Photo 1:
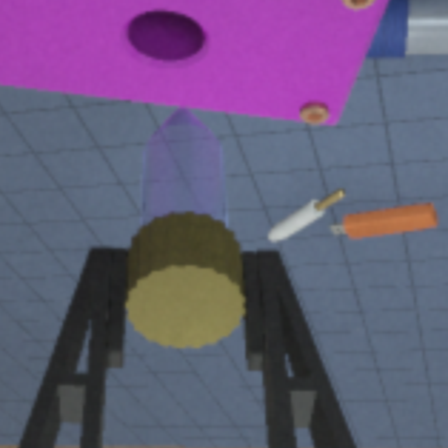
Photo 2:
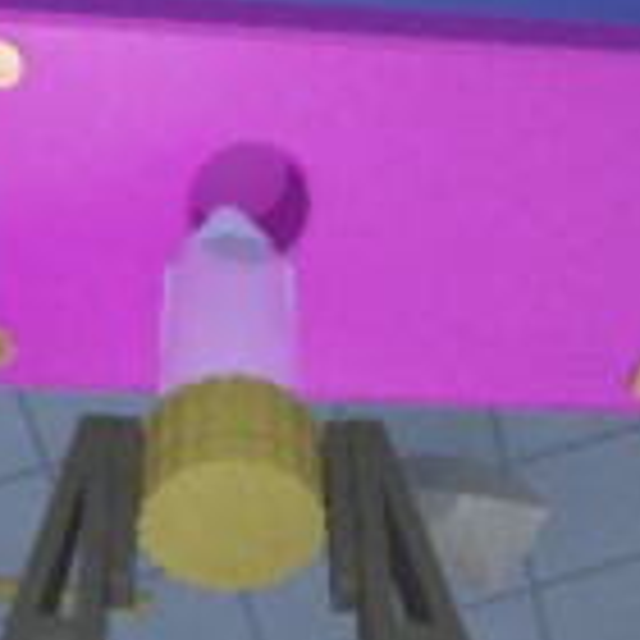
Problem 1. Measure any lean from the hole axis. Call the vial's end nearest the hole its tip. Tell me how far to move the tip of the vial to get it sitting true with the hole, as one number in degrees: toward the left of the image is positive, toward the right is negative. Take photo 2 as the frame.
5°
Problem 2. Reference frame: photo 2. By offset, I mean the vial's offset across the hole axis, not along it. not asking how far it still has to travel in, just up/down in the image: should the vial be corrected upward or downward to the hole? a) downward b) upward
a
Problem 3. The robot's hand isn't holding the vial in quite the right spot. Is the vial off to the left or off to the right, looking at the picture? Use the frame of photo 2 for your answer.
It's off to the left.
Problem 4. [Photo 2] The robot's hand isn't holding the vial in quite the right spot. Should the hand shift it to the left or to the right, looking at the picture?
It should shift it to the right.
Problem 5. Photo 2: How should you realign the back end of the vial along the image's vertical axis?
Tilt it up
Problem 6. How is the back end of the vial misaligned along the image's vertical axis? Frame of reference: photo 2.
Tilted down
